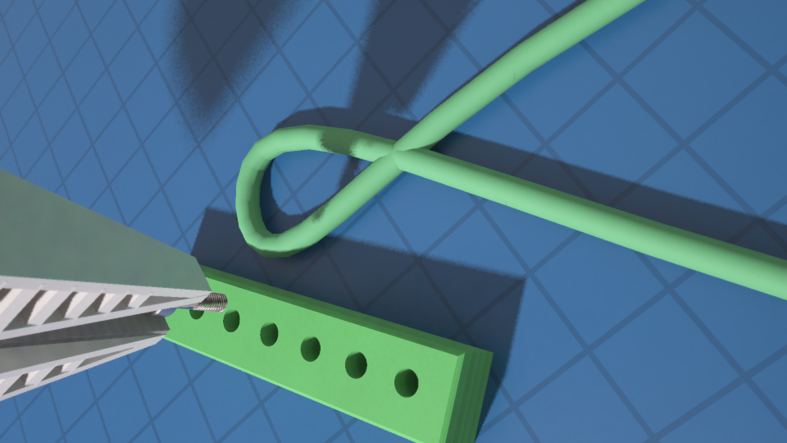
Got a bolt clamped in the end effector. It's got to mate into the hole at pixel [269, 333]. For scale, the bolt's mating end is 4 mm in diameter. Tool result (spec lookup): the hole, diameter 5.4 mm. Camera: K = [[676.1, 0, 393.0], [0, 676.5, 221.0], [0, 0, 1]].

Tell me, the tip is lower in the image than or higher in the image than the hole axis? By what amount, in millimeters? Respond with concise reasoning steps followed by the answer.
Tip at (221, 302), hole at (269, 333)
Gap along the axis ≈ 11.0 mm
Pushed straight in, it lands at (258, 305)
Its miss has a component of 27.8 px up in the image
Scale that way ≈ 4.59 px/mm
Offset = 27.8 / 4.59 = 6.1 mm
Answer: Higher, 6.1 mm

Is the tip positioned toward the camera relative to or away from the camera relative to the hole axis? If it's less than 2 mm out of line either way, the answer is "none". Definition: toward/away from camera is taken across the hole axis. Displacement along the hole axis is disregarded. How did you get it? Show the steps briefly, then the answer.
Tip at (221, 302), hole at (269, 333)
Gap along the axis ≈ 11.0 mm
Pushed straight in, it lands at (258, 305)
Its miss has a component of 13.0 px away from the camera
Scale that way ≈ 3.34 px/mm
Offset = 13.0 / 3.34 = 3.9 mm
Answer: Away

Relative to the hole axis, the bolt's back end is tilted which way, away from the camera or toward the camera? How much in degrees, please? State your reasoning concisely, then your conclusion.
If it were straight, the bolt would be seen about 47° from end-on
It's seen about 43° from end-on
Its back end leans 47 - 43 = 4° toward the camera, so its tip points away from the camera
Answer: Toward, 4°
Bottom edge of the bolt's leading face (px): (220, 312)
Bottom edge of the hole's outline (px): (268, 346)
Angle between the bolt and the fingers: 6°
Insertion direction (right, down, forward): [0.54, 0.16, 0.83]
